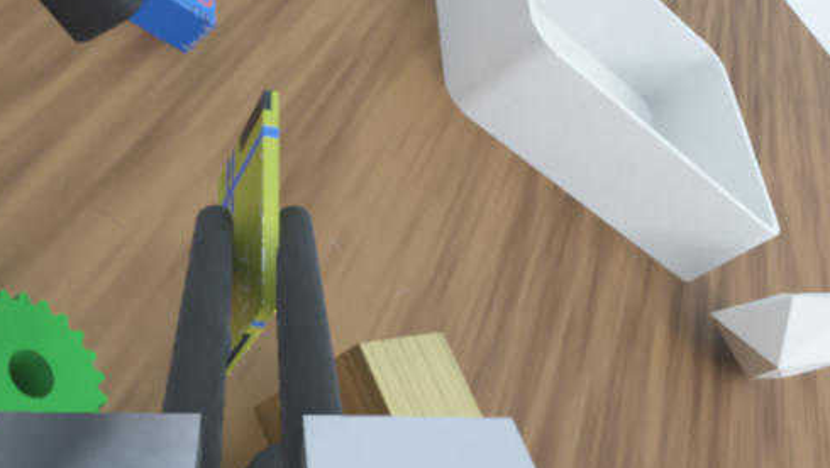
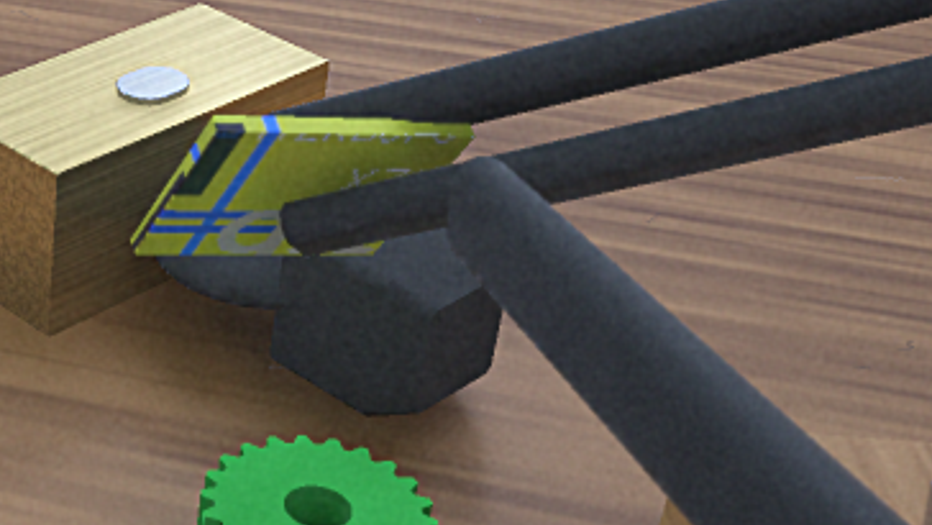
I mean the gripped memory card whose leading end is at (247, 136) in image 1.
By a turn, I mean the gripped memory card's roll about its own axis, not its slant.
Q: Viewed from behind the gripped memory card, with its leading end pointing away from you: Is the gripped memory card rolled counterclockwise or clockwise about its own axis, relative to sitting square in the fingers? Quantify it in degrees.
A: 16° clockwise
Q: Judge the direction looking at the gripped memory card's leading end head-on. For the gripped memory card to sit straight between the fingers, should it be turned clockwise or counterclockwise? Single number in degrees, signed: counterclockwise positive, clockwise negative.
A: -16
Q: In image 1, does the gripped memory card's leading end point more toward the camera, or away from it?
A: away
